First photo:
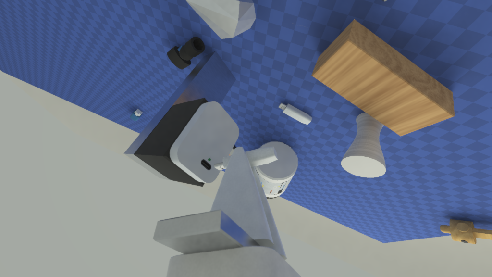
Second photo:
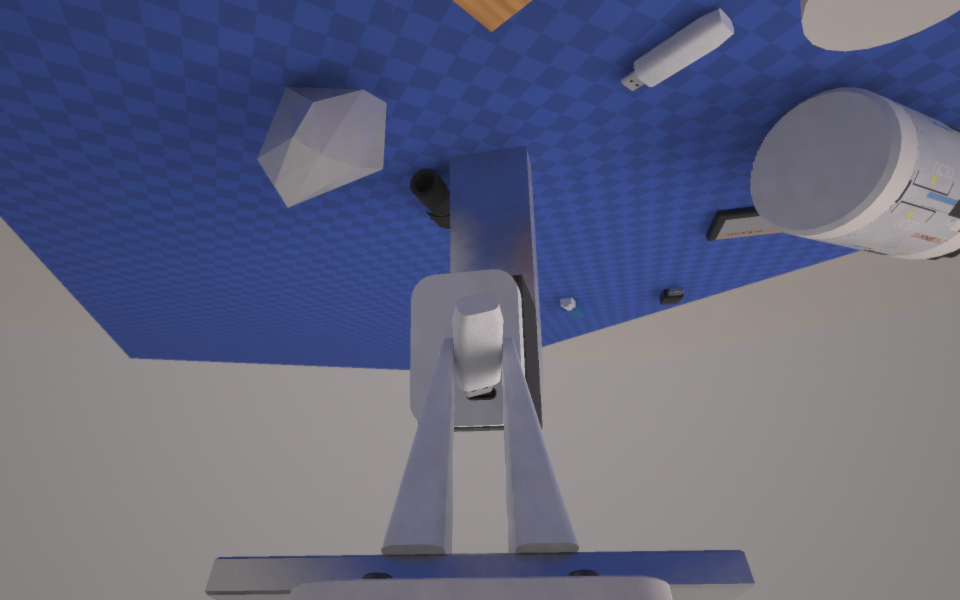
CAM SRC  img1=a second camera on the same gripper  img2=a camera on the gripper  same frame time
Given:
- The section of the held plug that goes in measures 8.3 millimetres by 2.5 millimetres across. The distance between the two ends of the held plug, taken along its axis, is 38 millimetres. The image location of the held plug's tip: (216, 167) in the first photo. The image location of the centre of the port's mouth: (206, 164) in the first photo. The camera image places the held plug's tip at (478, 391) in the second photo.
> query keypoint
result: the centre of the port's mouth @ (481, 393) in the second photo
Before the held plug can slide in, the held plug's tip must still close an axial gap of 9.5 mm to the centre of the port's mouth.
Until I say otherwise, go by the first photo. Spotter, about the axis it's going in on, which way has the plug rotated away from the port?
Counterclockwise

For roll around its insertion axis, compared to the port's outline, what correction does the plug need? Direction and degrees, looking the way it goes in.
Clockwise 18°

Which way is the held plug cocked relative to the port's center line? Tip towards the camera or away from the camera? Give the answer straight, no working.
towards

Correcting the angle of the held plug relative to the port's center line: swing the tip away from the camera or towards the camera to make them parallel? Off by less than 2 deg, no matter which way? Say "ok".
away

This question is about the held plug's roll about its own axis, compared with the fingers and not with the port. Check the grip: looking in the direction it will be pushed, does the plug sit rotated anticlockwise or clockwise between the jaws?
It sits rotated anticlockwise between the jaws.

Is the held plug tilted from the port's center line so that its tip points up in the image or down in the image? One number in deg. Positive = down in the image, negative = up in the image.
17

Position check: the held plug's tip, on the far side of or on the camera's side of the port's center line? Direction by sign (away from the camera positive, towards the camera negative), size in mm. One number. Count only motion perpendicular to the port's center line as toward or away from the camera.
1.0
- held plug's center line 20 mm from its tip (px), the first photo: (246, 160)
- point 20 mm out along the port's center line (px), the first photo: (227, 166)
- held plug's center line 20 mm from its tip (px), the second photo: (478, 350)
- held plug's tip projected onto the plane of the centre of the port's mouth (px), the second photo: (485, 394)
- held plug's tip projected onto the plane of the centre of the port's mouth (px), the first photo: (207, 166)

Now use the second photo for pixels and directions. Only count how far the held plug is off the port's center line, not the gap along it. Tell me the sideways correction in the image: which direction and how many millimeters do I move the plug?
Left, 1.2 mm

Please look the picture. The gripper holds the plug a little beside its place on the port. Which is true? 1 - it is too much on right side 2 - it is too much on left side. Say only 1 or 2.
1
